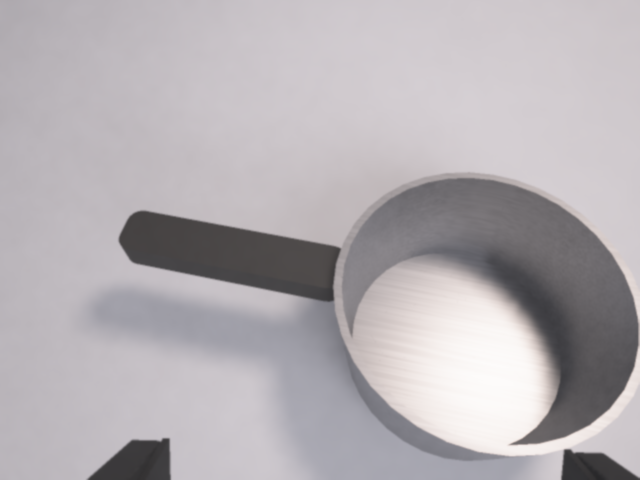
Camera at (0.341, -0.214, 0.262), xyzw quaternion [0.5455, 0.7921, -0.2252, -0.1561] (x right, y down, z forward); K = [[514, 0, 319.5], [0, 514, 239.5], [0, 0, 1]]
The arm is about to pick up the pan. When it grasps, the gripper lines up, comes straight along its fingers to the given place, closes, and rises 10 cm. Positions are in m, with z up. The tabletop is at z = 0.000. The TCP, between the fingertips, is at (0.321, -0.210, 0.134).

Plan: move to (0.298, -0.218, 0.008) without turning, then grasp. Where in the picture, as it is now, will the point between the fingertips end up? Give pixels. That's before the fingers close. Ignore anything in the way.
(343, 453)

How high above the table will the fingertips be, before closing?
0.008 m

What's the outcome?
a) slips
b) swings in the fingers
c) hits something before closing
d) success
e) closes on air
c

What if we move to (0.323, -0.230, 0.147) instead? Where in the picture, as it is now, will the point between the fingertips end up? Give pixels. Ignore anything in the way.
(277, 437)

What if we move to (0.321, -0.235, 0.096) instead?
(275, 459)

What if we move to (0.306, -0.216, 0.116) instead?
(356, 417)

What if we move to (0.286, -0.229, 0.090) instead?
(332, 364)
